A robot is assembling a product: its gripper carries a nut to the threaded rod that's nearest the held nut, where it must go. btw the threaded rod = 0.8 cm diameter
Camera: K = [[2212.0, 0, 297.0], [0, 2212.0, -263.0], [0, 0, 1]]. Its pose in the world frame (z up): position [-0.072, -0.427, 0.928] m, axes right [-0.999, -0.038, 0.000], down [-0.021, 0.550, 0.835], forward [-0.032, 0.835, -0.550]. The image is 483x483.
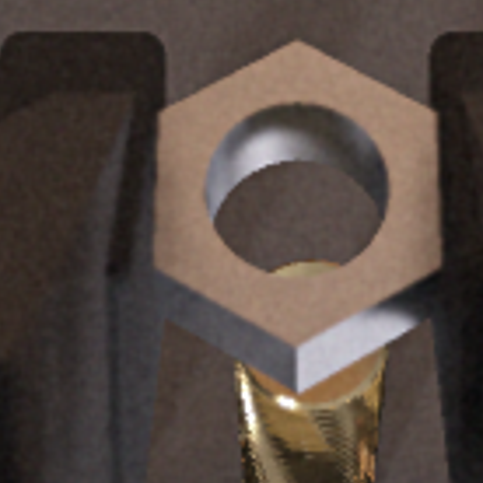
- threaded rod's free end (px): (311, 331)
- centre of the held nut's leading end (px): (297, 242)
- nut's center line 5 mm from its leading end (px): (297, 202)
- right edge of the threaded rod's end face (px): (387, 332)
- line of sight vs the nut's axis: 21°
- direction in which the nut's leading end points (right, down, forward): [0.00, 0.55, 0.83]
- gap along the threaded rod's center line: 6.9 mm
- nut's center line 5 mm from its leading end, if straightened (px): (297, 203)
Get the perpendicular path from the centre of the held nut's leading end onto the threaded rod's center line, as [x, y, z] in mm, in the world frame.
[-0.7, 0.0, 2.1]
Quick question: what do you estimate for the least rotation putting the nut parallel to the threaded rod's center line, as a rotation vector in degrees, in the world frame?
[0, 0, 0]
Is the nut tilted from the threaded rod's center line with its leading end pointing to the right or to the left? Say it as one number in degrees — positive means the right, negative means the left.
0
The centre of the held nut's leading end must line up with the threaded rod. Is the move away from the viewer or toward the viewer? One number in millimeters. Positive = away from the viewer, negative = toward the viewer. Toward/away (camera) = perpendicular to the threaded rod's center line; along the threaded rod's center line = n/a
-2.1
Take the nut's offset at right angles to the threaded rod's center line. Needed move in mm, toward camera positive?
2.1 mm
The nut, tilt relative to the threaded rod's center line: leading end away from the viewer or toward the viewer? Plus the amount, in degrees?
0°
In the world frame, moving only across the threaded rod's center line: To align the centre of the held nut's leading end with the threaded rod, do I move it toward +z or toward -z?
+z
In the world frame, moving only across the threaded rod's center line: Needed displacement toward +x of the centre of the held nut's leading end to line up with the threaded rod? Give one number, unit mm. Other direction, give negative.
-0.7
